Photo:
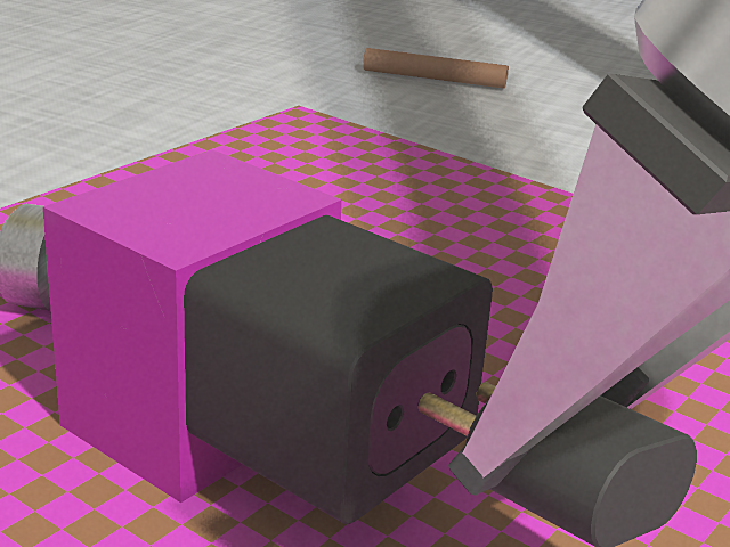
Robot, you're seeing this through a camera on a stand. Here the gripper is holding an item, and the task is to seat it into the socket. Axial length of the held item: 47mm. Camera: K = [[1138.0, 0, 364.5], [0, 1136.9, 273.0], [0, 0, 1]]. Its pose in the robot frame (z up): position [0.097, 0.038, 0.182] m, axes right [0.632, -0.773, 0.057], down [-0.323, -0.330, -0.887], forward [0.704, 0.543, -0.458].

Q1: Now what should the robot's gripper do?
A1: Swing the item's back end 7.1 degrees away from the camera, pivoting on its tip. Turn it 15.1 degrees counterclockwise, as seen from its back end. Shift the item 3.4 mm down in the image and 3.1 mm away from the camera. Then push it straight in.
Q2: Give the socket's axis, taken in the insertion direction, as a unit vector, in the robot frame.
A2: [0.00, 1.00, 0.00]
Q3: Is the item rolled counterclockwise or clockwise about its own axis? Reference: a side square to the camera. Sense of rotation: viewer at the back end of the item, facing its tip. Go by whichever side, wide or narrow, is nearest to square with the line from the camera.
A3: Counterclockwise
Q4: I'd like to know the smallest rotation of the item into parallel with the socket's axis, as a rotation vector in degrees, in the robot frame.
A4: [4, 0, 6]
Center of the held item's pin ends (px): [453, 396]
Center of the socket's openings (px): [422, 399]
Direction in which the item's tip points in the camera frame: [-0.70, -0.30, 0.64]
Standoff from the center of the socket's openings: 7.7 mm
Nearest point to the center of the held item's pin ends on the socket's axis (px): [452, 413]
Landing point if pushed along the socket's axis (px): [423, 381]
